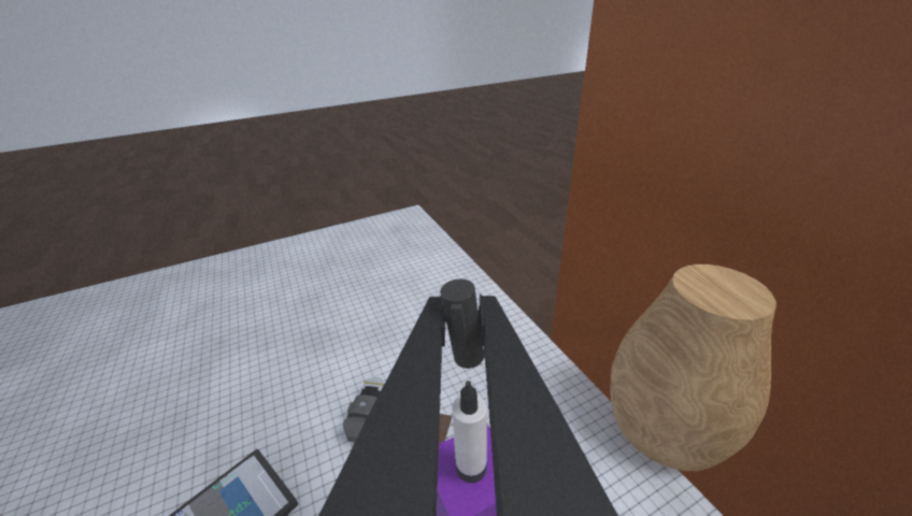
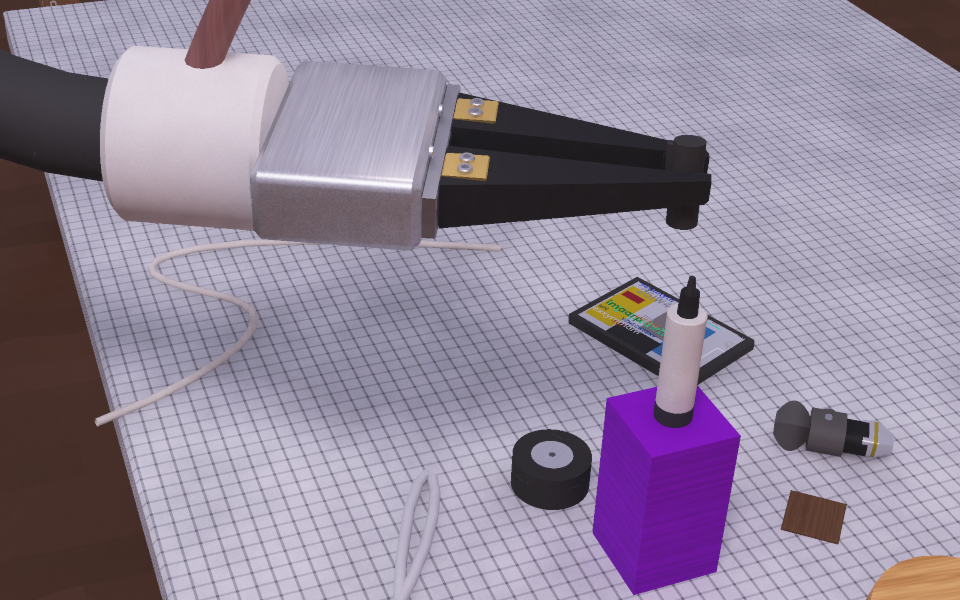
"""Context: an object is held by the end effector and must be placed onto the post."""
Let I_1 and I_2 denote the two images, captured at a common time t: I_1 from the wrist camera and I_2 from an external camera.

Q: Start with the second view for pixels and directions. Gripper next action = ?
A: Swing the object's back end 5 degrees toward the camera, pivoting on its leading end. Shift the object 7 mm right and 2 mm away from the camera. Then push it straight on.
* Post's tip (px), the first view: (468, 382)
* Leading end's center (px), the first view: (469, 356)
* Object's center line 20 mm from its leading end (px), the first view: (462, 321)
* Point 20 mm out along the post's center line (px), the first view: (467, 352)
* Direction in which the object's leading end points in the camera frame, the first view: [0.13, 0.82, 0.56]
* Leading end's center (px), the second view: (681, 223)
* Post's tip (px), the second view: (692, 277)
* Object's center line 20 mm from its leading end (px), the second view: (686, 177)
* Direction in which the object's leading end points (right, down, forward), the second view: [-0.02, 0.88, 0.48]
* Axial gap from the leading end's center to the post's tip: 26 mm
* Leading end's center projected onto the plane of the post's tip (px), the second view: (674, 277)
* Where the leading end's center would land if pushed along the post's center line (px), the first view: (470, 396)
